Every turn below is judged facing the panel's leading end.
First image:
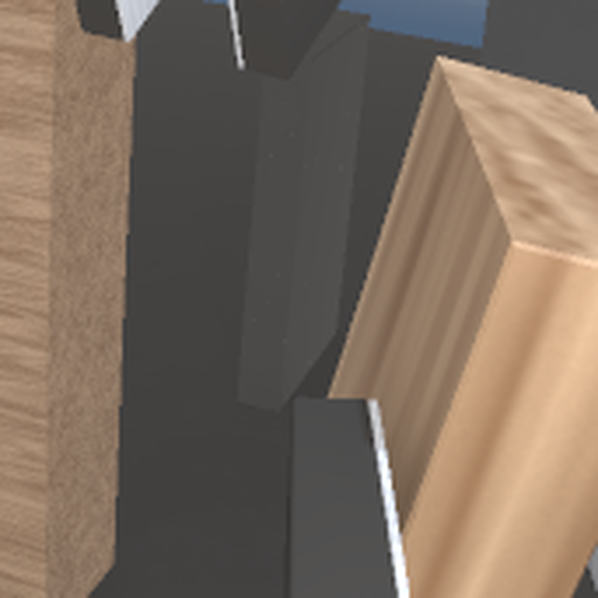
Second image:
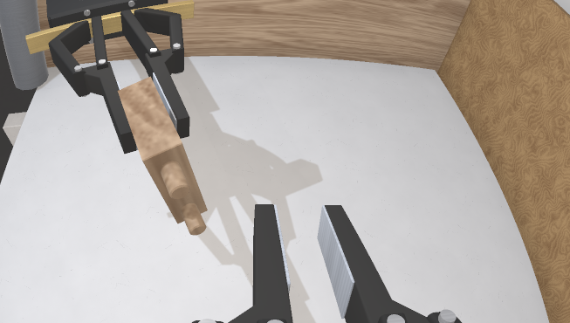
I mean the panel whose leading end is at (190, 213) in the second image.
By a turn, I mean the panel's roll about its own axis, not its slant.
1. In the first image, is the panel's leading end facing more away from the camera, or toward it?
away
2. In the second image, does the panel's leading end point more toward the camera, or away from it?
toward
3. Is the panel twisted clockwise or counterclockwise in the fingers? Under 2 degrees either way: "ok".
counterclockwise
